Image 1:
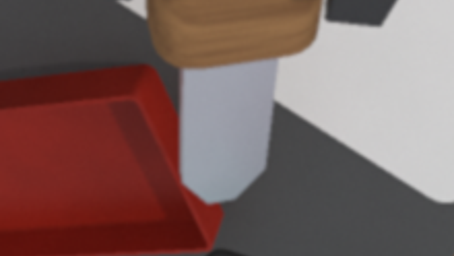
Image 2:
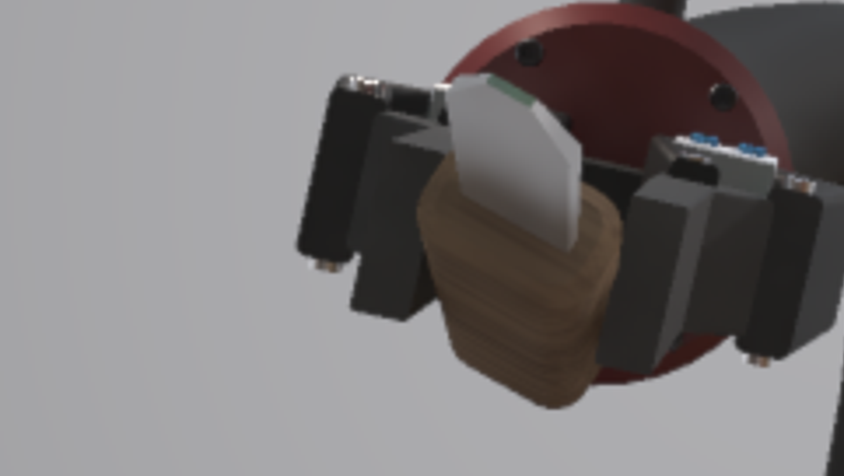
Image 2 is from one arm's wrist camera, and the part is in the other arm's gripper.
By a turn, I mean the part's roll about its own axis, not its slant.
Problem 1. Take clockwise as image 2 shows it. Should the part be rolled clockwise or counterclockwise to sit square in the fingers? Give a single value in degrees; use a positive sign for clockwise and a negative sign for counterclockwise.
-17

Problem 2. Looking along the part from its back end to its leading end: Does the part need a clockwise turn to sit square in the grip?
yes

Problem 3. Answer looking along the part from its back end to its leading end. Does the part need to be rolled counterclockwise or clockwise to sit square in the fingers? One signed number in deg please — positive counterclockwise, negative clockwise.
-17
